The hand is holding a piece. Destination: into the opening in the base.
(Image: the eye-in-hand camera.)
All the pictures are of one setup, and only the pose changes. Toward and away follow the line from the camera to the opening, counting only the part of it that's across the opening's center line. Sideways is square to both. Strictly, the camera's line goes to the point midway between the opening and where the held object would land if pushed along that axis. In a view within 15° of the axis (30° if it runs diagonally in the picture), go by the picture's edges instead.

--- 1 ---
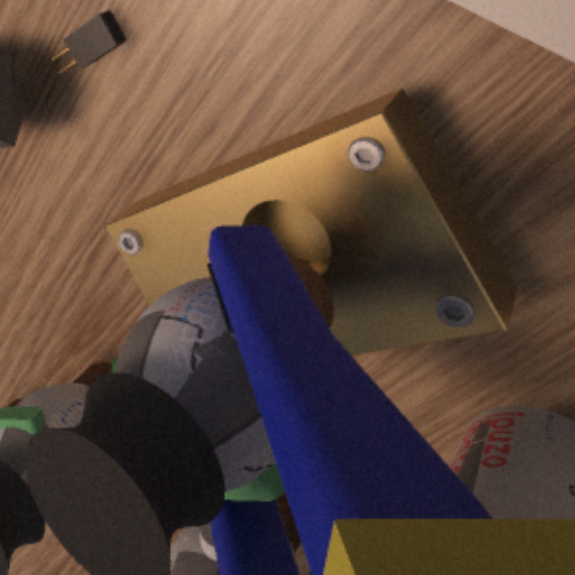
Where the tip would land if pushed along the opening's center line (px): (306, 272)

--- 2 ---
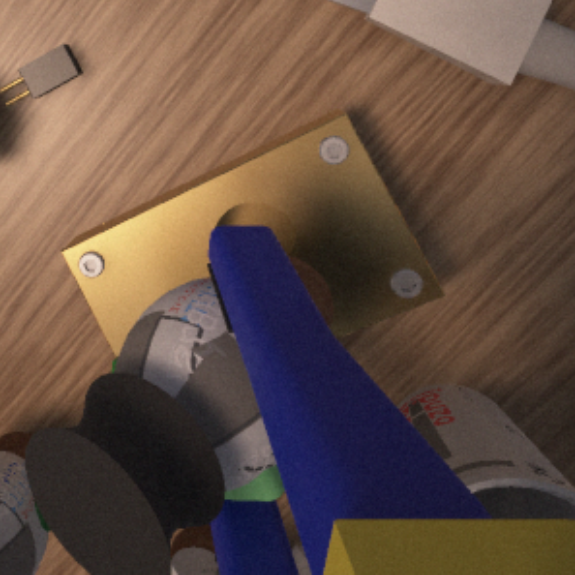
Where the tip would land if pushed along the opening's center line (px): (287, 264)

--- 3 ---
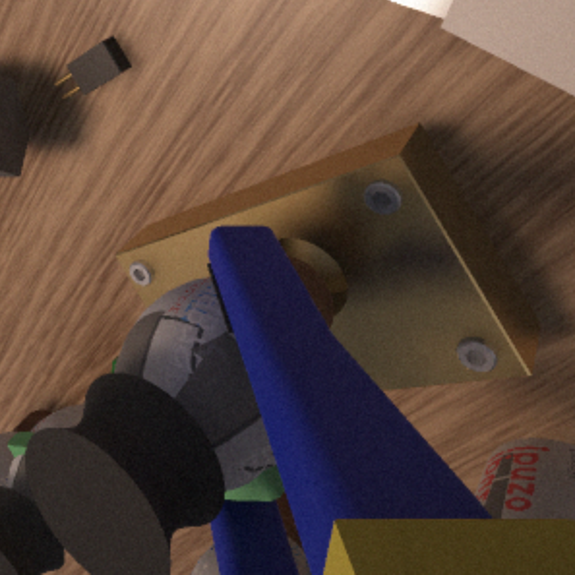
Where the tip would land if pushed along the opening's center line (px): (300, 280)

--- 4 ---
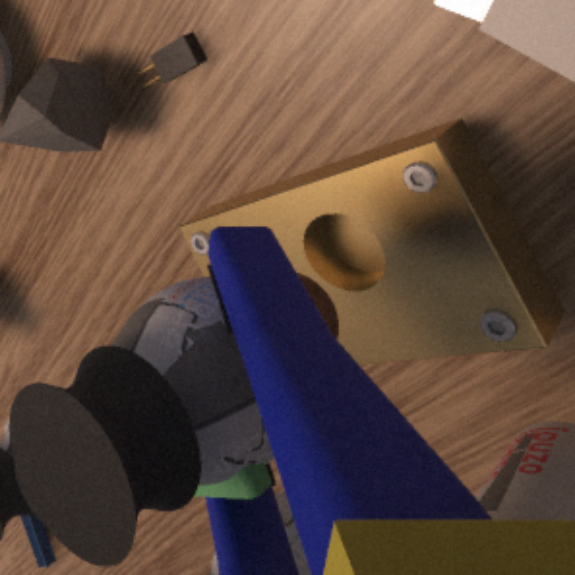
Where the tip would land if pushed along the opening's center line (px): (359, 254)

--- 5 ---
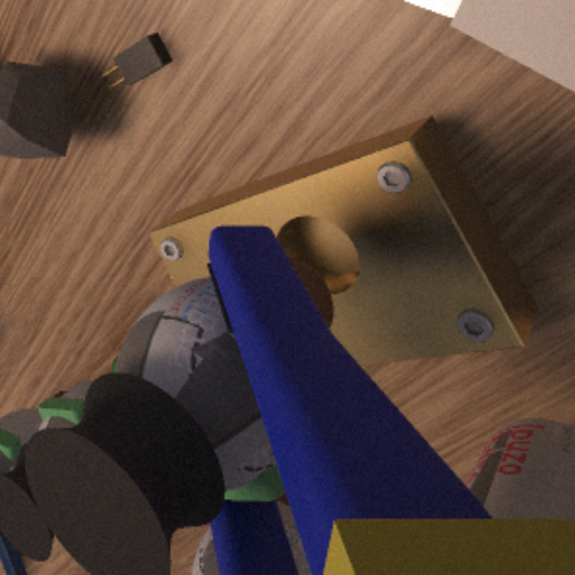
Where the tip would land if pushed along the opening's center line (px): (331, 248)

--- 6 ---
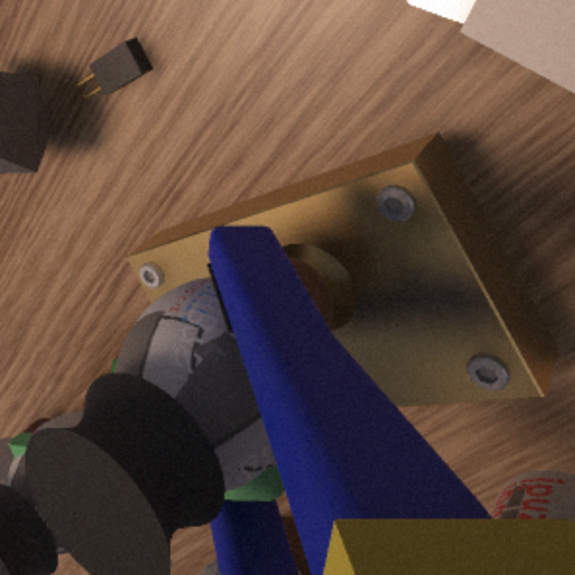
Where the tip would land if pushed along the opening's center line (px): (299, 284)

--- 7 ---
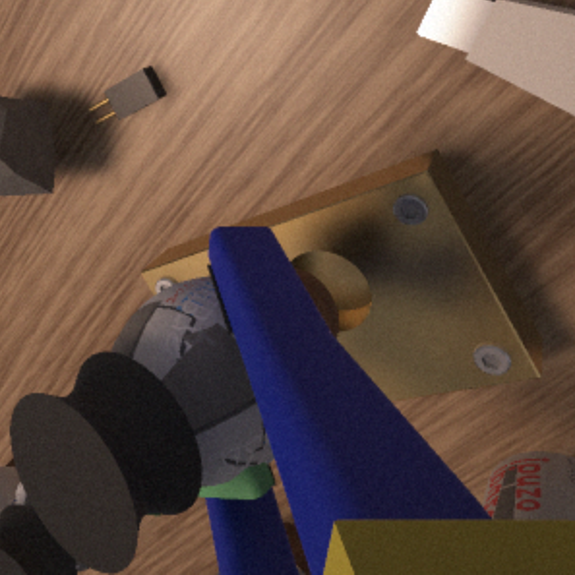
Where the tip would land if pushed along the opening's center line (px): (323, 268)
